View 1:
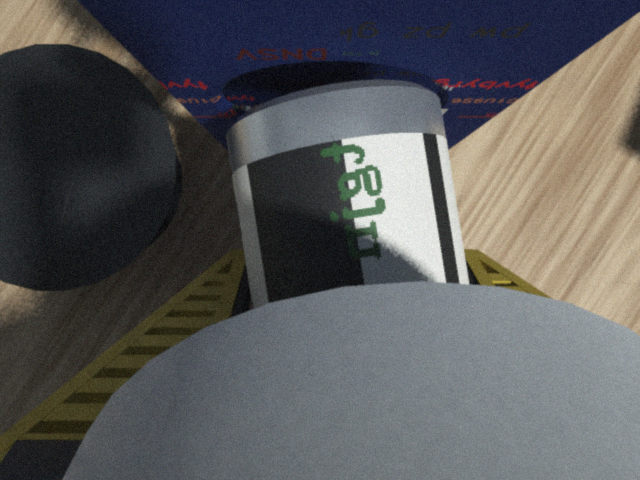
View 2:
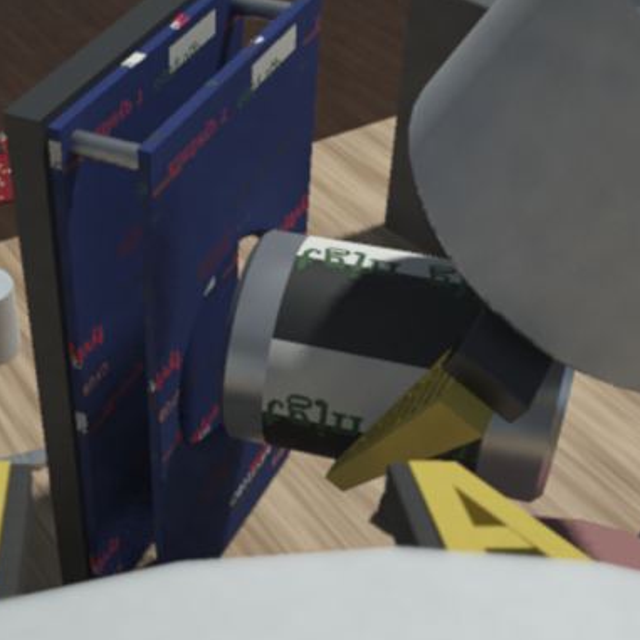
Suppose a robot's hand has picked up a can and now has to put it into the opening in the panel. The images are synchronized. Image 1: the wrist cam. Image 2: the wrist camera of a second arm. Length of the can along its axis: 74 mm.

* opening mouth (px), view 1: [330, 106]
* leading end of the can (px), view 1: [331, 117]
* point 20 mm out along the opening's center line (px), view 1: [330, 186]
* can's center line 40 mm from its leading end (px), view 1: [357, 280]
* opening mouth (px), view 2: [232, 343]
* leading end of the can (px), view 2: [246, 333]
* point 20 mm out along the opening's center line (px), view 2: [307, 366]
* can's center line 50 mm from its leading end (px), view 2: [455, 374]
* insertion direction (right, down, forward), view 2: [-0.86, -0.31, 0.40]
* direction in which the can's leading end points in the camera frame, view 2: [-0.93, -0.21, 0.29]
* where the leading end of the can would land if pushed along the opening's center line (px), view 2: [232, 328]
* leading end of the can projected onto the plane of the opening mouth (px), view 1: [331, 101]
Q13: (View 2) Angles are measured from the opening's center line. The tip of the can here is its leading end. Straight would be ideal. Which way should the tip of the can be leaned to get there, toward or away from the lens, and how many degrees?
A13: Away from the lens, 7°
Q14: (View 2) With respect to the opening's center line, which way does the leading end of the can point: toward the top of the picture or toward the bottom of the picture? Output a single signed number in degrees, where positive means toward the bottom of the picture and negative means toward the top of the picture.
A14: 6
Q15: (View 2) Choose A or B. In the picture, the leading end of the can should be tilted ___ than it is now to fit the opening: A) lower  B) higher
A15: B
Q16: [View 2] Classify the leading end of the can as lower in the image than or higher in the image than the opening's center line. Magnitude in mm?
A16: higher, 3.4 mm
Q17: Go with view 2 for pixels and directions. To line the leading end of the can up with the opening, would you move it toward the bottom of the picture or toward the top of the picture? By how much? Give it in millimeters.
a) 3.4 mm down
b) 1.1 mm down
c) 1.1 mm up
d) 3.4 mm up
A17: a
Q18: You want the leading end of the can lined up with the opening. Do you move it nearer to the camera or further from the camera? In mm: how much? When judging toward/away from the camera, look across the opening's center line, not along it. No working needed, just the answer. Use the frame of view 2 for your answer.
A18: further, 2.7 mm
